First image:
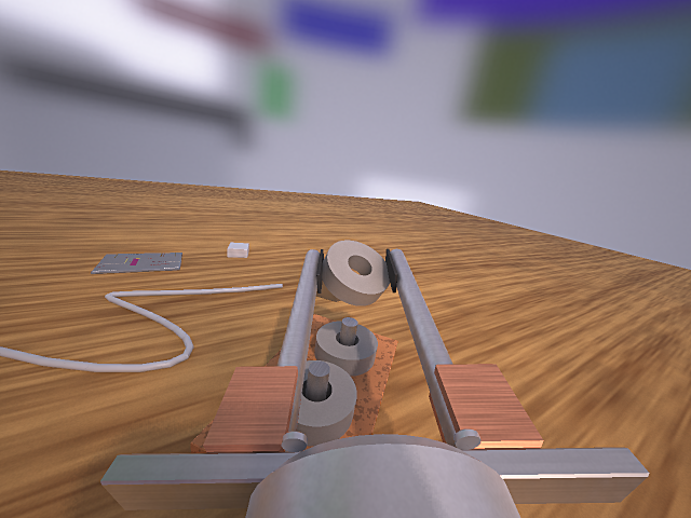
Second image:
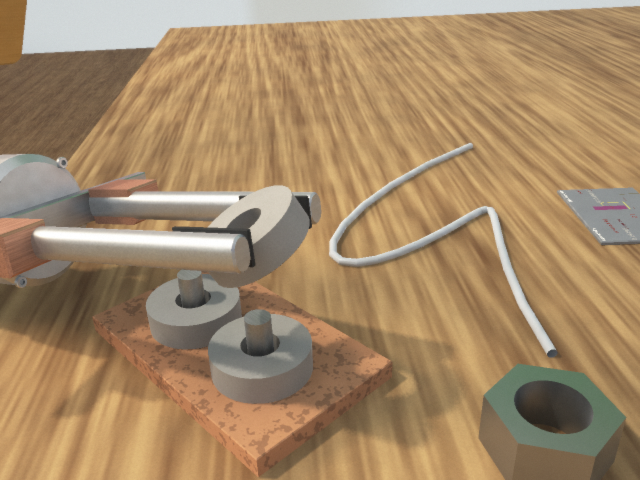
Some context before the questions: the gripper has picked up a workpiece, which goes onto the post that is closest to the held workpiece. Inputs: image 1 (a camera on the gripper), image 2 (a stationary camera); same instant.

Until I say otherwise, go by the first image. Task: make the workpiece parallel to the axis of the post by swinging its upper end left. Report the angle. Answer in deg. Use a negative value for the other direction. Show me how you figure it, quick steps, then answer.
Leading end at [351, 277]
10 mm back along its center line: [358, 267]
If it were straight, that would be at [354, 262]
The difference has a component of 5.2 px right
At about 1.72 px/mm, that's 5.2 / 1.72 = 3.0 mm
Its upper end leans asin(3.0 / 10) = 17° that way, so its leading end points left
So: 17
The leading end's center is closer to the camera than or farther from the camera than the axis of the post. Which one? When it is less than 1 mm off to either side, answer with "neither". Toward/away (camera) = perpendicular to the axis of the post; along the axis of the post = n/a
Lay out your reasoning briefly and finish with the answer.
The first image: leading end at [351, 277], post at [350, 321]
The second image: leading end at [261, 247], post at [257, 317]
Let g be the gap along the axis, d the offset away from the first image's camera, and s the offset to the right in the first image
s ≈ -3.3 mm
In the first image it looks 25.4 mm out along the axis: 0.85 g + 0.53 d + 0.01 s = 25.4
In the second image it looks 24.0 mm out along the axis: 0.82 g - 0.37 d - 0.44 s = 24.0
Solving: g = 28.5 mm, d = 2.3 mm
So: farther
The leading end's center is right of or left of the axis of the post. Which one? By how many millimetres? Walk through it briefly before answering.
Leading end at [351, 277], post at [350, 321]
Gap along the axis ≈ 28.6 mm
Pushed straight on, it lands at [345, 319]
Its miss has a component of 5.2 px left
Scale that way ≈ 1.59 px/mm
Offset = 5.2 / 1.59 = 3.3 mm
So: 3.3 mm left
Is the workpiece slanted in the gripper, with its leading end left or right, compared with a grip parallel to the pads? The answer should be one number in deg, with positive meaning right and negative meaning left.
-22
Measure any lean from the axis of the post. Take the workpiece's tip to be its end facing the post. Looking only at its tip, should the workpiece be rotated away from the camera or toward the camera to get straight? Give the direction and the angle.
Toward the camera, 23°
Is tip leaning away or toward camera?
away
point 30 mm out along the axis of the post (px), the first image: [357, 278]
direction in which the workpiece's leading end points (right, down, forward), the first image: [-0.38, 0.65, 0.65]
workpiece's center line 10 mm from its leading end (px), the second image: [246, 226]
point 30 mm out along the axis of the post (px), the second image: [250, 246]
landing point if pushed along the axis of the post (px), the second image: [267, 314]
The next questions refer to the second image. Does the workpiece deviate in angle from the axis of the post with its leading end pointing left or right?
right
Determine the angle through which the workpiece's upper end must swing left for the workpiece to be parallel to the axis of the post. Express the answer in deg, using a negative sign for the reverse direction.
-29
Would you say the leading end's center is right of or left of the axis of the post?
right
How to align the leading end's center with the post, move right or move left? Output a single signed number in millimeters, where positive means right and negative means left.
-3.9
